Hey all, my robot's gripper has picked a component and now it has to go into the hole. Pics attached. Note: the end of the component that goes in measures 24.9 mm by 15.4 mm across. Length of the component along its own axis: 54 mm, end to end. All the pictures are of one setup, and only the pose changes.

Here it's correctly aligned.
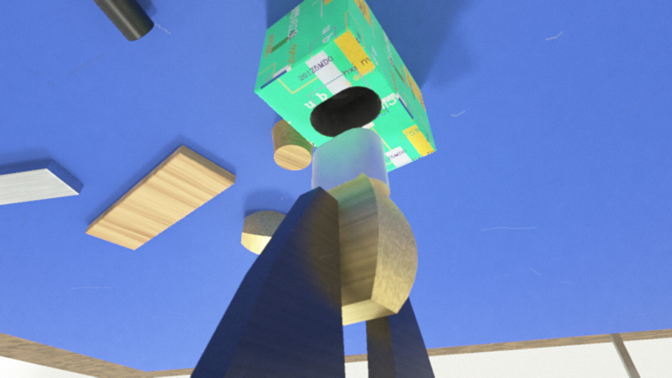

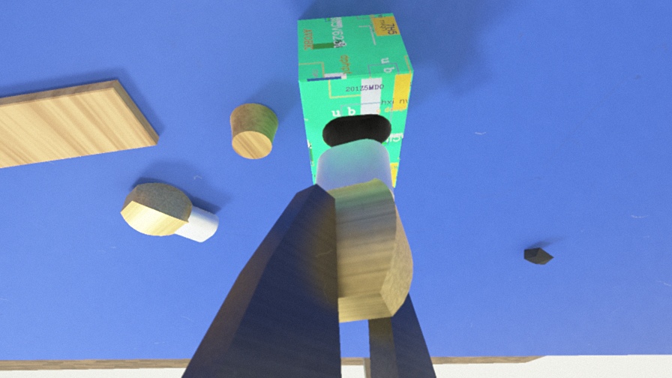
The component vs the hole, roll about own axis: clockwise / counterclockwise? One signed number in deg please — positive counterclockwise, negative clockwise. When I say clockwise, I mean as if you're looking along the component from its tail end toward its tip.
17
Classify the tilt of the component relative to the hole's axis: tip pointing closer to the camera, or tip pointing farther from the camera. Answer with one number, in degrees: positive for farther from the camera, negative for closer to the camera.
8
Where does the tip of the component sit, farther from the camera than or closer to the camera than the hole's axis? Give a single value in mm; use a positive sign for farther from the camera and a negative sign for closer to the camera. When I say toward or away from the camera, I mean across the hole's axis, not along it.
-8.4

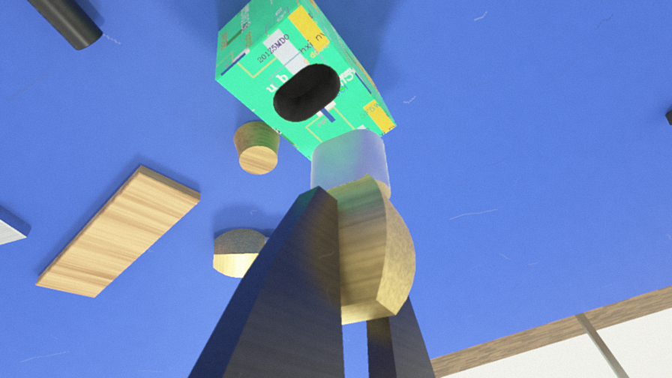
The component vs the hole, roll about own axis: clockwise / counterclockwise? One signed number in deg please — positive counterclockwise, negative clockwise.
-7
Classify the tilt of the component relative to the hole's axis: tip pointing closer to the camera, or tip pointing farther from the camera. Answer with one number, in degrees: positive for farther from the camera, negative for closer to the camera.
-4
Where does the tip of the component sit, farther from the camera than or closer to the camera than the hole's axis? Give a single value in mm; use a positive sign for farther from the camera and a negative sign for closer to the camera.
6.3

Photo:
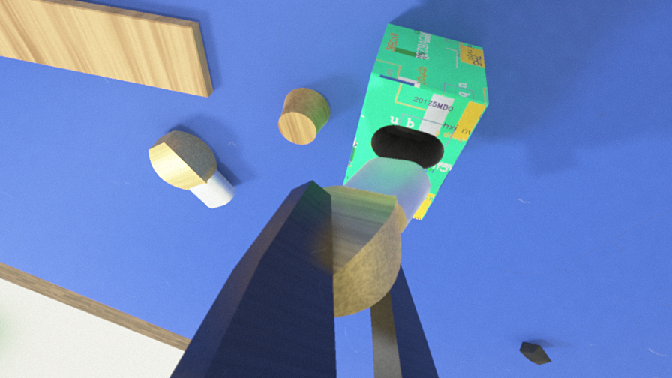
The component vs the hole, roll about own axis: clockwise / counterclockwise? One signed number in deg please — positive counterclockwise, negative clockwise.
24
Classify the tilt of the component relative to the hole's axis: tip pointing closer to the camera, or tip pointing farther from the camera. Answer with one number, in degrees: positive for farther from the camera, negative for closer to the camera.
8
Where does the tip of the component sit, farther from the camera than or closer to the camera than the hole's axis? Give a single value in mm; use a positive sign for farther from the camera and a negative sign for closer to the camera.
-1.5

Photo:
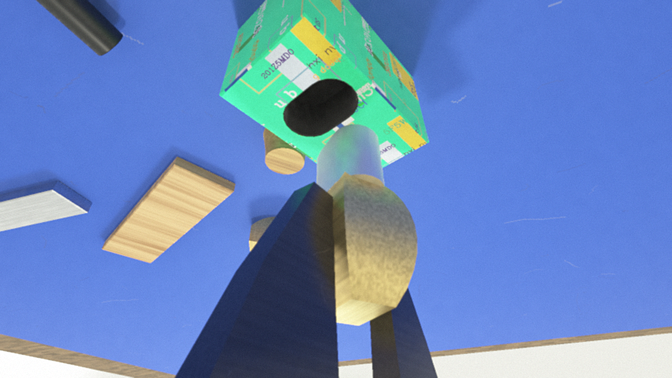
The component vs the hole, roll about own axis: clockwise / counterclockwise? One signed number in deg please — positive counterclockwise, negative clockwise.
19
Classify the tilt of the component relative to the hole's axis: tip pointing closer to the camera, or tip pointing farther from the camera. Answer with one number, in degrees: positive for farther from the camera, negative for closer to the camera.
0
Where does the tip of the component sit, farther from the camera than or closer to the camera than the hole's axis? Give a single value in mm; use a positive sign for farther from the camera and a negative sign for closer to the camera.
7.2

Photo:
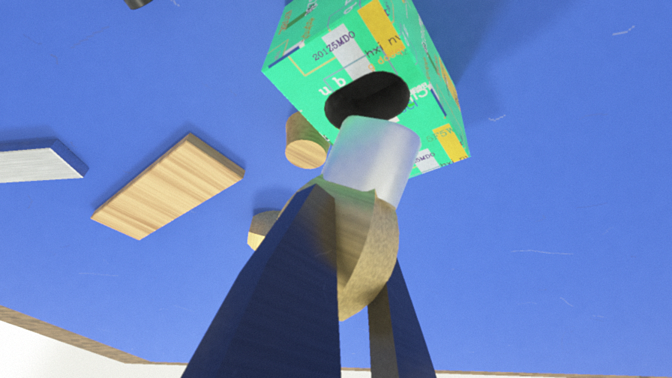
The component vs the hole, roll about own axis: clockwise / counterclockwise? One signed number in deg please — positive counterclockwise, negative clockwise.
-11
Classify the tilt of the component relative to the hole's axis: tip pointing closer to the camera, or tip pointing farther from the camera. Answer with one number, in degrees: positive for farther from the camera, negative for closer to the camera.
-28
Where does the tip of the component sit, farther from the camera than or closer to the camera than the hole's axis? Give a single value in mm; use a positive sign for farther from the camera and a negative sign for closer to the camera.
1.1

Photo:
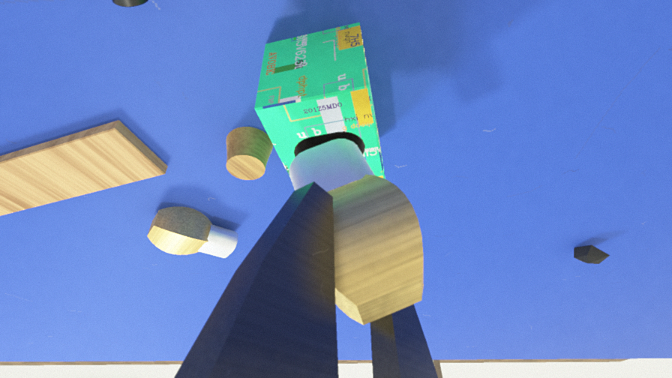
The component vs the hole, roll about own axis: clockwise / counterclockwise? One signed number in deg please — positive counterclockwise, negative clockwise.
-2
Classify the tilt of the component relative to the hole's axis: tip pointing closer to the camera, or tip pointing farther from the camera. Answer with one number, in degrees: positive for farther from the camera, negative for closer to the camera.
7
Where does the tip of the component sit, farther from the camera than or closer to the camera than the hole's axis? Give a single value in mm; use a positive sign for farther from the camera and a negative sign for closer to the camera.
-10.5

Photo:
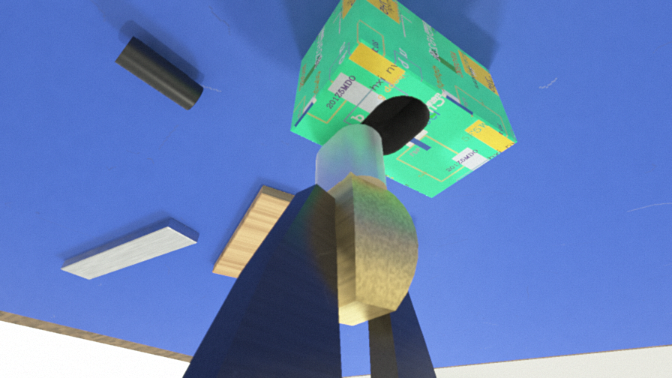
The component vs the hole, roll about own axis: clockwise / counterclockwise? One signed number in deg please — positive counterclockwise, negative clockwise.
-4
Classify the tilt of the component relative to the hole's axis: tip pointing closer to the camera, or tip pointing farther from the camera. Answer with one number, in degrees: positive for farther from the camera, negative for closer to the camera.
-2
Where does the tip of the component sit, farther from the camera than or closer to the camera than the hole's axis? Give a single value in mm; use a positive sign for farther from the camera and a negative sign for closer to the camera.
4.2
